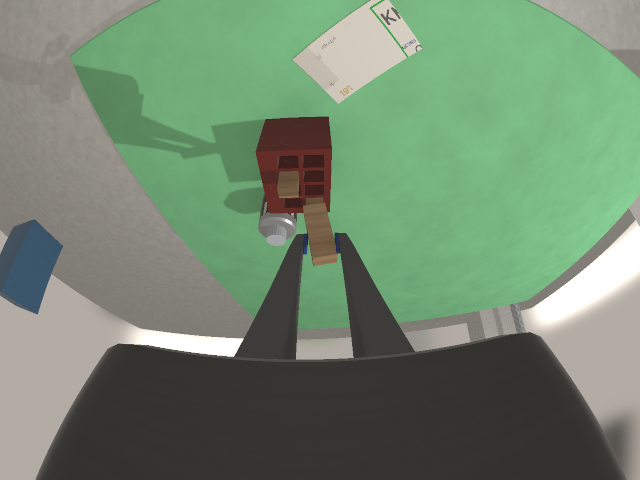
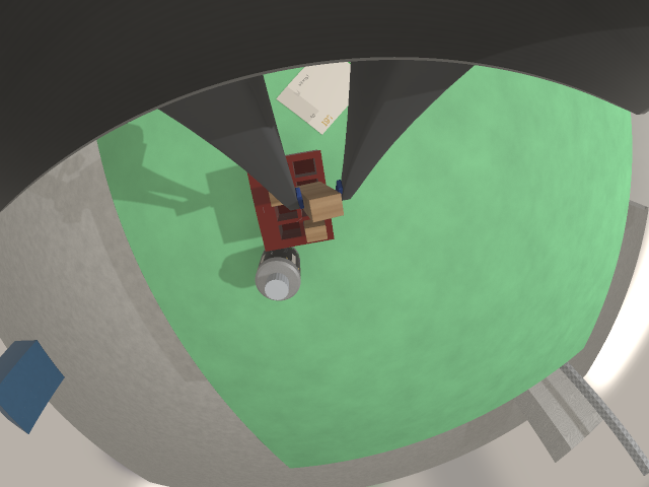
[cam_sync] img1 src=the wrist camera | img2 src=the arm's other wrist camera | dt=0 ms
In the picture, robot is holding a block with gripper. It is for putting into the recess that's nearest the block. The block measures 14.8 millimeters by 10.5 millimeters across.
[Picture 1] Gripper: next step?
Tilt the block's back end 9° left, pivoting on its tip. Move the block 3 mm to the far side. Then slide it straight in.

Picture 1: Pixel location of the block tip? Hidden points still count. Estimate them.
(314, 208)

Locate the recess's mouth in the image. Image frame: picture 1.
(314, 176)

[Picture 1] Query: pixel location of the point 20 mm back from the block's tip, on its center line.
(319, 233)

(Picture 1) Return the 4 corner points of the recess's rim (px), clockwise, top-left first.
(303, 170), (324, 170), (324, 181), (304, 182)

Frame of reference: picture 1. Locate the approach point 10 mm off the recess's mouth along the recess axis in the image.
(314, 185)

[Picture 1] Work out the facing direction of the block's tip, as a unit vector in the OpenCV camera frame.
[-0.18, -0.83, 0.54]

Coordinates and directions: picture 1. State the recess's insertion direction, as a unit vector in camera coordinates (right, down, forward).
[-0.02, -0.82, 0.57]

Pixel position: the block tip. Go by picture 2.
(309, 192)

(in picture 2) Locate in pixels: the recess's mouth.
(308, 188)

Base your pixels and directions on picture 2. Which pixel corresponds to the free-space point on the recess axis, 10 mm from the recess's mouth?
(308, 190)

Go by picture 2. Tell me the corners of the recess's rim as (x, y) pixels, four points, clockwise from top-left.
(295, 182), (317, 178), (320, 194), (298, 197)

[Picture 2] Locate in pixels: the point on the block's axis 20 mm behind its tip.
(316, 199)

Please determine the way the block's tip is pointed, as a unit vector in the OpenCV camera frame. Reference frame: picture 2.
[-0.25, -0.36, 0.90]

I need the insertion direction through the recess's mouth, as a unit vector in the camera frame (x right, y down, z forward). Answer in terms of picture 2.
[-0.10, -0.36, 0.93]

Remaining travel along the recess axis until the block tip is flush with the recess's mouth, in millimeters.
37 mm

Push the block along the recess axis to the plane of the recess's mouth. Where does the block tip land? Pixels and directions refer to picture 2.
(307, 183)

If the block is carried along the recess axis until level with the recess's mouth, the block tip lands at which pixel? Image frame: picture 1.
(313, 173)

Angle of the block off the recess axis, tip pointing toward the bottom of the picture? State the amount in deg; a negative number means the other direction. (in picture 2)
0
